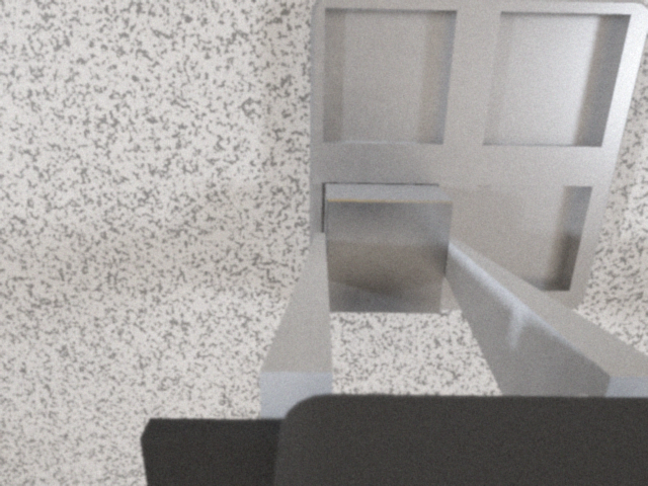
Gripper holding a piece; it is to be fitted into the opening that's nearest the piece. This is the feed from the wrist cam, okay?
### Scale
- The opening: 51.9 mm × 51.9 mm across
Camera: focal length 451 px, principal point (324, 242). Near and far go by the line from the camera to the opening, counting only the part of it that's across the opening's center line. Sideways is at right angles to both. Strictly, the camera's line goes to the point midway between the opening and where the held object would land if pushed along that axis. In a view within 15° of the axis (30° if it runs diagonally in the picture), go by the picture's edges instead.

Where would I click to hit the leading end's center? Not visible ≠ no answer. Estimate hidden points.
(377, 236)
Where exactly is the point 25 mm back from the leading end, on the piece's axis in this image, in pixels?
(385, 256)
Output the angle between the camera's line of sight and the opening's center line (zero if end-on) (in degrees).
21°
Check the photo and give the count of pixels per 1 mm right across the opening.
2.2
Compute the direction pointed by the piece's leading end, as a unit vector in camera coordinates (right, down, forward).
[-0.01, -0.34, 0.94]
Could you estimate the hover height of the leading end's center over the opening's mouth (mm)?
0.1 mm
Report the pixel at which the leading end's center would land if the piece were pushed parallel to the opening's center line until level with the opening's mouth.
(377, 236)
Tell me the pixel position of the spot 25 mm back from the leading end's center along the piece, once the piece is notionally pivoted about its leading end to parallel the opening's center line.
(385, 256)
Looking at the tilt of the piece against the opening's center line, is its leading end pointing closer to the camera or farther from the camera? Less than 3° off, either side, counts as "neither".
neither
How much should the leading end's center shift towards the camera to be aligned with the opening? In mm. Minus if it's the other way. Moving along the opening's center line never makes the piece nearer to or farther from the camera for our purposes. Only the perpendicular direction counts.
-0.8
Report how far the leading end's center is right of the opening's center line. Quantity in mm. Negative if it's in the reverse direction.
0.4
